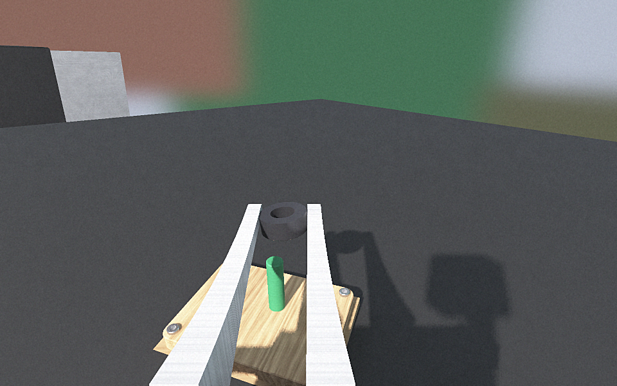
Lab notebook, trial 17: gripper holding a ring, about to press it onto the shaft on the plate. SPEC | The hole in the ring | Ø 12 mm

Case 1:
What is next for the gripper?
Tilt the ring's rear end 5.7° right and 4.4° towards the camera, pivoting on its leading end. Shift the ring 6.0 mm left and 1.5 mm away from the camera. Then slide it straight on.
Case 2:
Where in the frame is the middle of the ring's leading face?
(285, 228)
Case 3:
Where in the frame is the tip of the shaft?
(274, 260)
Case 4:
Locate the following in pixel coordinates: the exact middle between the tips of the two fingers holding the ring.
(284, 207)
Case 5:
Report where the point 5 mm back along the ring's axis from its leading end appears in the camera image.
(283, 219)
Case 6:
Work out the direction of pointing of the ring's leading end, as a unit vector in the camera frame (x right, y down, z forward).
[0.11, 0.91, 0.39]
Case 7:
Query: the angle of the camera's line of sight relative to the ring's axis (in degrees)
61.4°
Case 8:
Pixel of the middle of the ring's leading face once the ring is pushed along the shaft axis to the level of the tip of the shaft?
(286, 261)
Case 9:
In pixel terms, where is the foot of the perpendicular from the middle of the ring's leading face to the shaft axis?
(272, 227)
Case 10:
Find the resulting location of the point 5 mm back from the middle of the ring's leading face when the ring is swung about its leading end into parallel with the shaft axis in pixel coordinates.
(284, 220)
